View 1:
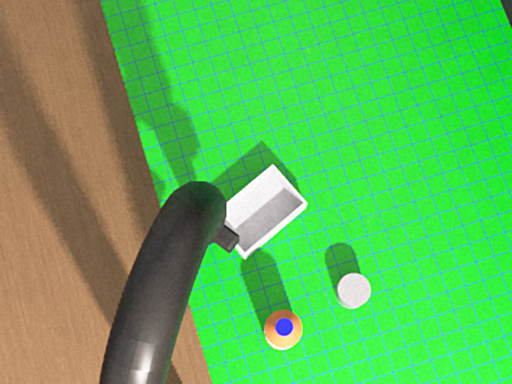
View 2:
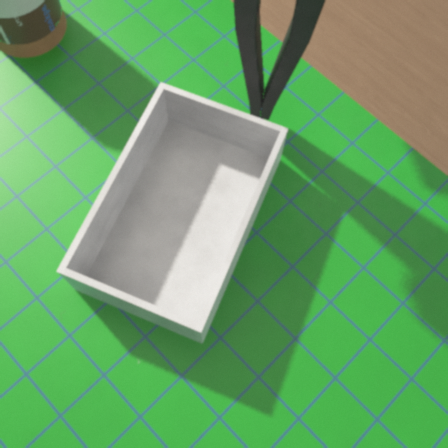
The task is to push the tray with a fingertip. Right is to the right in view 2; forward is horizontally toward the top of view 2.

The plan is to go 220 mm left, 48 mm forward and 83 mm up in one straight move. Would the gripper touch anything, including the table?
No.
